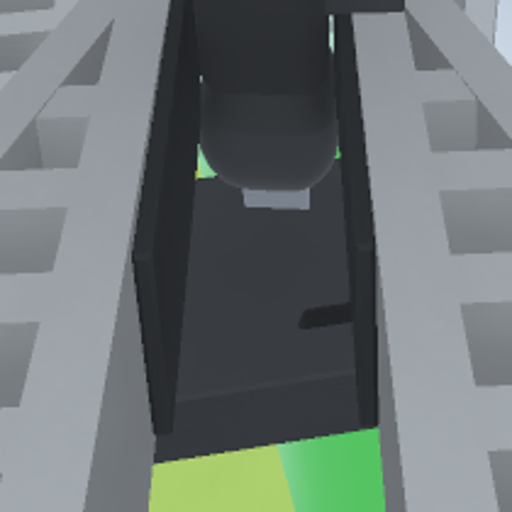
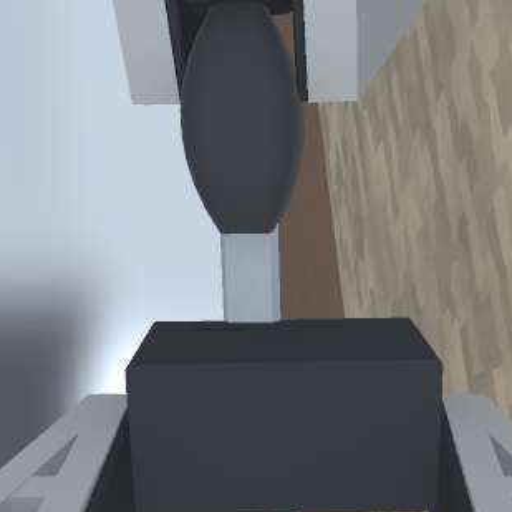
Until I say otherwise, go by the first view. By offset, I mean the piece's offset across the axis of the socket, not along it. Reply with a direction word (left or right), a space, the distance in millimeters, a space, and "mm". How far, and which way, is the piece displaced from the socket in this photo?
left 4.4 mm

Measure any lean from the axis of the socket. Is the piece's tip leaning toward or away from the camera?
It's leaning away from the camera.

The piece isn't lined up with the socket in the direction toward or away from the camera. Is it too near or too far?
Too far

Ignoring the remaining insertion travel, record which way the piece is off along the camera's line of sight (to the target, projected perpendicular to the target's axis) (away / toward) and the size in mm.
Away, 9.8 mm

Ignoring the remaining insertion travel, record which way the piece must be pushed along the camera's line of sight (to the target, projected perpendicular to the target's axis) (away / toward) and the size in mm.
Toward, 9.8 mm

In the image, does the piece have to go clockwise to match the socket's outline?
No.

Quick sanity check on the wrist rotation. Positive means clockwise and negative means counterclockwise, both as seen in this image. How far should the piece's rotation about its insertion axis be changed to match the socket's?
-11.5°
